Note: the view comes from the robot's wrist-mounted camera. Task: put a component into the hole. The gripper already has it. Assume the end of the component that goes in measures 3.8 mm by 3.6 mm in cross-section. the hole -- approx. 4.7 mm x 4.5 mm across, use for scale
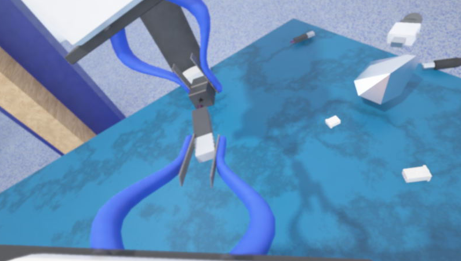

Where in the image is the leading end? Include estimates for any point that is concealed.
(199, 105)

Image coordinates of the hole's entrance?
(201, 100)

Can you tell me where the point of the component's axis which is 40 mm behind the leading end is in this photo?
(205, 147)

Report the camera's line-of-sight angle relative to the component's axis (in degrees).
33°

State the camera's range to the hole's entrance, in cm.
16.7 cm

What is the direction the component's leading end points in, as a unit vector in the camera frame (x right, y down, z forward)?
[-0.19, -0.60, 0.77]

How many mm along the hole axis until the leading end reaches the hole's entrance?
5.9 mm

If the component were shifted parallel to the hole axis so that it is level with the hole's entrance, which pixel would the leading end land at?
(201, 100)

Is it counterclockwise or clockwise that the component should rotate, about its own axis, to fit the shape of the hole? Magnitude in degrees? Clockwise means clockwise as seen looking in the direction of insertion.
Hard to tell from this view: somewhere between 7° clockwise and 42° counterclockwise. I'd look again from closer, or from another side.

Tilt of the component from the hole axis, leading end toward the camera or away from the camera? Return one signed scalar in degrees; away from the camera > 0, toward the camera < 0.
4

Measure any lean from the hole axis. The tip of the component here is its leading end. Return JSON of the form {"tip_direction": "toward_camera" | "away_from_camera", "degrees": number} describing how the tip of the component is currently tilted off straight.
{"tip_direction": "away_from_camera", "degrees": 4}

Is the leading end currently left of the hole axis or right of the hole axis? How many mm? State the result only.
left, 0.1 mm

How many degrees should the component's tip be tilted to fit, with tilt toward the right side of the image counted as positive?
11°

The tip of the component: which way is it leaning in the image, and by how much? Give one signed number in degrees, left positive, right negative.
11°
